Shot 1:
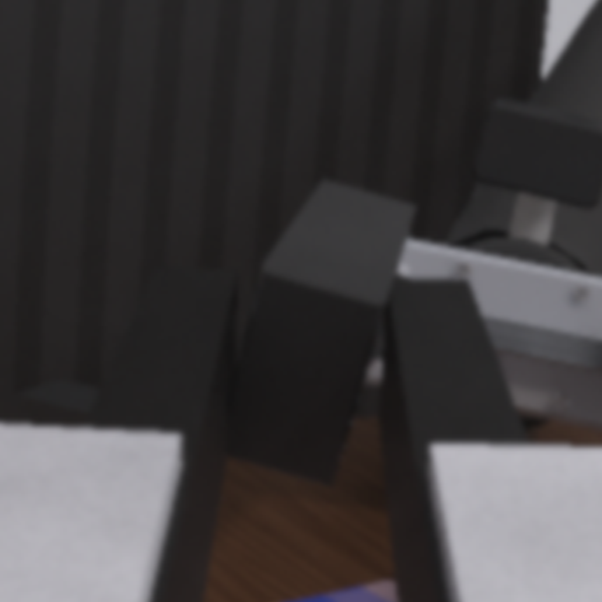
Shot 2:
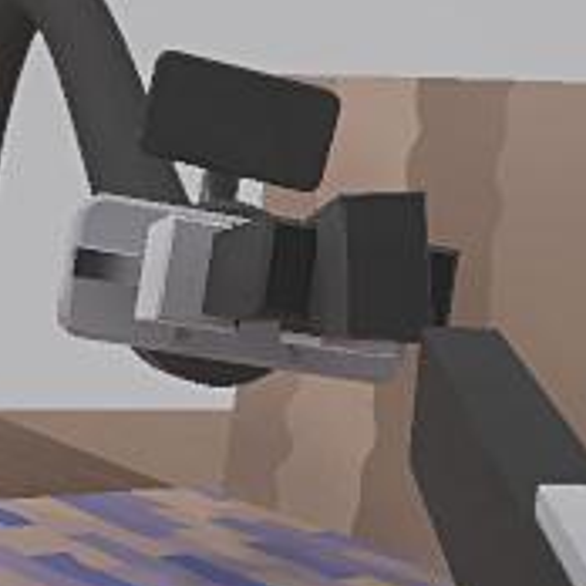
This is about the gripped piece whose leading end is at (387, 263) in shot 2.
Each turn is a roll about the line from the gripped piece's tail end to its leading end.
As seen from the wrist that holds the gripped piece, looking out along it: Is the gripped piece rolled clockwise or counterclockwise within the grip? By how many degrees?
12° clockwise
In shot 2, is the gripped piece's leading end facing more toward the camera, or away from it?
Toward
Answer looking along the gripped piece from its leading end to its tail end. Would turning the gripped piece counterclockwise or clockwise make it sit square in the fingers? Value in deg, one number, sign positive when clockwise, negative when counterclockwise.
12
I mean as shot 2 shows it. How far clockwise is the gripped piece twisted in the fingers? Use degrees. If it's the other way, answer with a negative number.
-12
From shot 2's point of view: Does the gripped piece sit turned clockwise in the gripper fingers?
No
